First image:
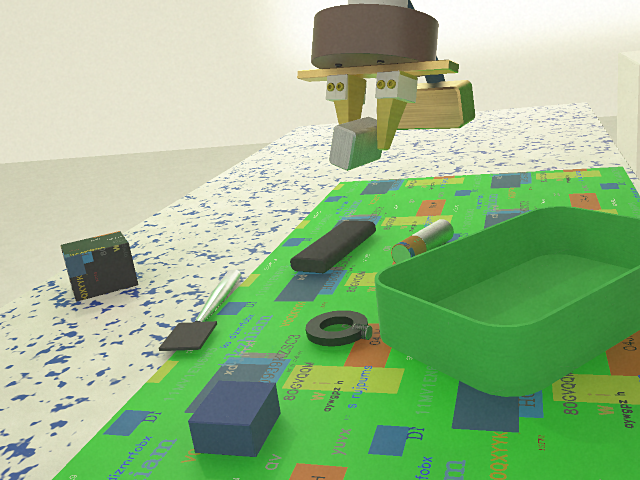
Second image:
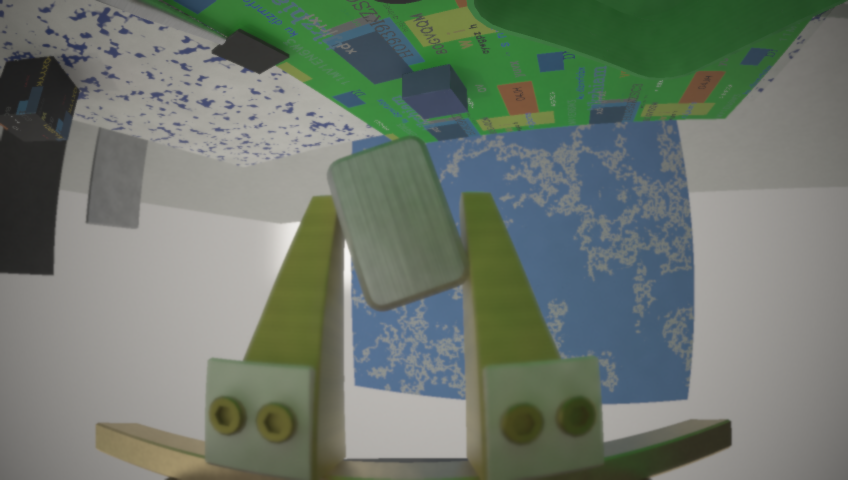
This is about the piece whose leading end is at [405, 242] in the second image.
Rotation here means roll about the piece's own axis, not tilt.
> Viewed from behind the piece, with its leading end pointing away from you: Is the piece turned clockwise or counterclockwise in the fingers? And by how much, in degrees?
18° counterclockwise

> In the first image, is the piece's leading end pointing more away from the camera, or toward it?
toward

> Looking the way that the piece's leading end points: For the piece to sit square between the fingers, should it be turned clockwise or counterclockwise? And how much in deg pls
18° clockwise

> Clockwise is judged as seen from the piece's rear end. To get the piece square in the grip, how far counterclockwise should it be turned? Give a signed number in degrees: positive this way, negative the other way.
-18
